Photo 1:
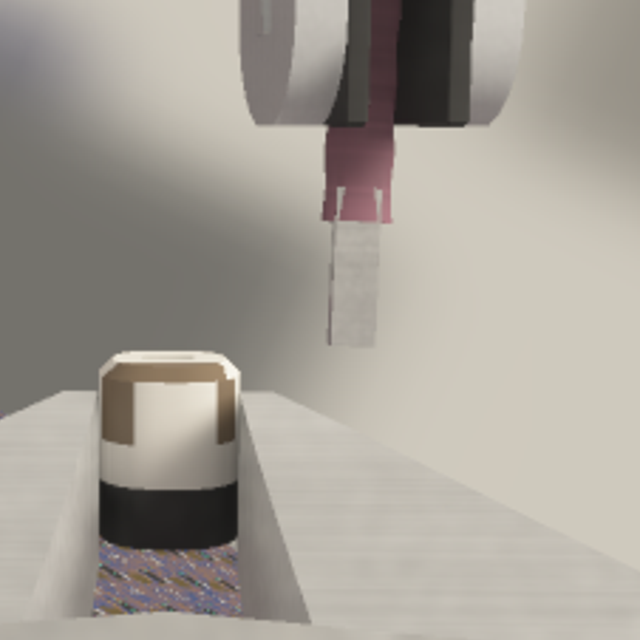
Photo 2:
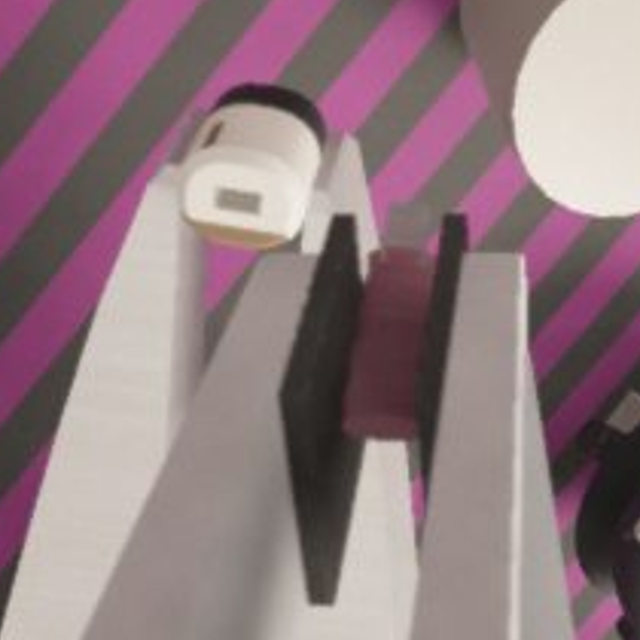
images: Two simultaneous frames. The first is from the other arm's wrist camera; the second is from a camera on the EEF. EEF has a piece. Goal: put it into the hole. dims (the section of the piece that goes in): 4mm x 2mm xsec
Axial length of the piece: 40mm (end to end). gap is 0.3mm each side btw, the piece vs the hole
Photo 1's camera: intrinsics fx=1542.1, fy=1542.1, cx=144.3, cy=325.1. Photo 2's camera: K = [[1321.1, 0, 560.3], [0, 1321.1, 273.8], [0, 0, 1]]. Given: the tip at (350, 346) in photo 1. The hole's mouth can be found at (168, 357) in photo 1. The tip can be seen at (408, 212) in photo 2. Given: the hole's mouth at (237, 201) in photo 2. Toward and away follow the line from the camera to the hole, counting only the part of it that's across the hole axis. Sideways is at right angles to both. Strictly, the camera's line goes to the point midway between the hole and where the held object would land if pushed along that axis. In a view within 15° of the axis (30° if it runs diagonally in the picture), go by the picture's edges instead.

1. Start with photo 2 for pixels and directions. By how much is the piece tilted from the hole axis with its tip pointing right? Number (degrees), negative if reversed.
-1
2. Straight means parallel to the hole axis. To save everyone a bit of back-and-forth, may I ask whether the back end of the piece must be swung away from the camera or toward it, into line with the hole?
Away
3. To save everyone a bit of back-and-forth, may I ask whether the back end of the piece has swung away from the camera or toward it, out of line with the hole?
Toward
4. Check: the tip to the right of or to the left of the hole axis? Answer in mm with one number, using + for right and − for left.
16.0
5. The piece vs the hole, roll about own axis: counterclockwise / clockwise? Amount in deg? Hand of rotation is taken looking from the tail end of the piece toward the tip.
counterclockwise, 3°
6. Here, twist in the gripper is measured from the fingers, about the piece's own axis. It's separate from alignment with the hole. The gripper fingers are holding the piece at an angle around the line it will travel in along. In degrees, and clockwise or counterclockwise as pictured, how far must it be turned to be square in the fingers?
8 degrees, counterclockwise
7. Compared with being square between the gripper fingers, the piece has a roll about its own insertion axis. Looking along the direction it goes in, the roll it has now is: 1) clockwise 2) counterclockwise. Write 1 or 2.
1
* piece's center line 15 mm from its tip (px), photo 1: (358, 180)
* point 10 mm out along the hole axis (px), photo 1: (168, 245)
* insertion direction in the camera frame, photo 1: [0.00, 0.99, 0.14]
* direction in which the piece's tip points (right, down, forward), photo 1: [-0.04, 1.00, 0.00]
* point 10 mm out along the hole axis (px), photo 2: (214, 254)
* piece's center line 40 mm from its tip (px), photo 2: (384, 428)
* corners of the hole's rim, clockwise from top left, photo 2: (214, 185), (262, 193), (260, 216), (212, 208)
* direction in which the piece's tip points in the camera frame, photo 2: [-0.06, -0.42, 0.91]
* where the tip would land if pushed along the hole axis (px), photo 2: (409, 208)
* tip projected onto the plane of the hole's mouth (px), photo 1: (350, 354)
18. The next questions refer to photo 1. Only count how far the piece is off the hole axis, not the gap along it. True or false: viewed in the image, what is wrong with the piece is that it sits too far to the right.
True
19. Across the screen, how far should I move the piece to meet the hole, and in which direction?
16.4 mm to the left
